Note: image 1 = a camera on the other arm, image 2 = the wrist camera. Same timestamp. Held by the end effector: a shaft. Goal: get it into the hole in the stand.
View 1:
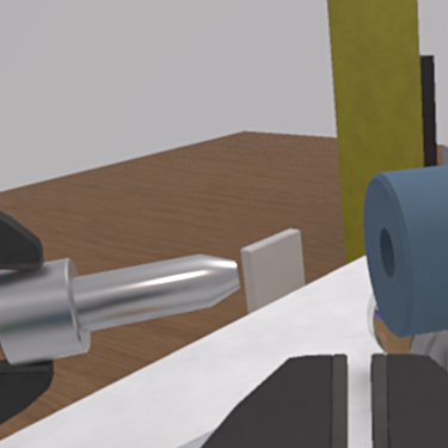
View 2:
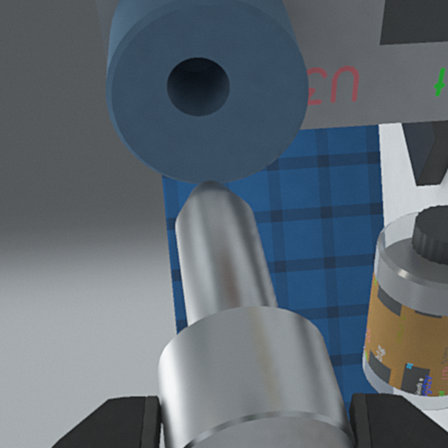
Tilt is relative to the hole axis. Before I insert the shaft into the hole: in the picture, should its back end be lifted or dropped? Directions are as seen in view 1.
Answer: Lifted
